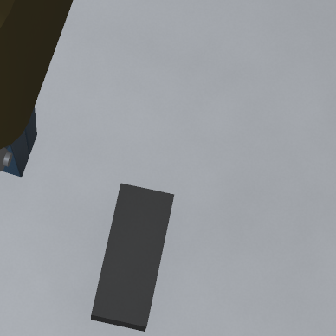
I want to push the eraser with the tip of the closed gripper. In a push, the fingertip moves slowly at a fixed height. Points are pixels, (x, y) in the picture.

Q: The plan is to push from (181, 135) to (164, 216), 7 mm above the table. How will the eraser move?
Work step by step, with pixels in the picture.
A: In the picture, it goes mostly down.
The center of mass is at (132, 257).
The push's line passes right of the center of mass.
Pushing down, right of the center of mass, turns it clockwise.
Answer: It slides, and turns clockwise by about 10° (seen from above).
